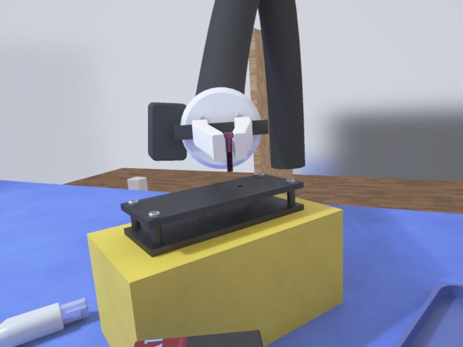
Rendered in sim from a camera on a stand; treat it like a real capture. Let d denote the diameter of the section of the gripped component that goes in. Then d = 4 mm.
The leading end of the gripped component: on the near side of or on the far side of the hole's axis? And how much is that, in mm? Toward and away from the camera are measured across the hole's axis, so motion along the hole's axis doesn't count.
Unclear from this view: probably between 5.0 mm to the near side and 6.0 mm to the far side. I'd look again from closer, or from another side.

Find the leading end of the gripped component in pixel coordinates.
[230, 171]

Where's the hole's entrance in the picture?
[240, 185]

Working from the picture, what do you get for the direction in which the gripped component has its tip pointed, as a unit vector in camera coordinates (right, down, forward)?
[0.04, 0.99, 0.17]

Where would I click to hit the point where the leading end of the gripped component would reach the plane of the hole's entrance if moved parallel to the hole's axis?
[231, 187]

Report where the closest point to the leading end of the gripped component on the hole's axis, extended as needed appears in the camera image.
[239, 170]
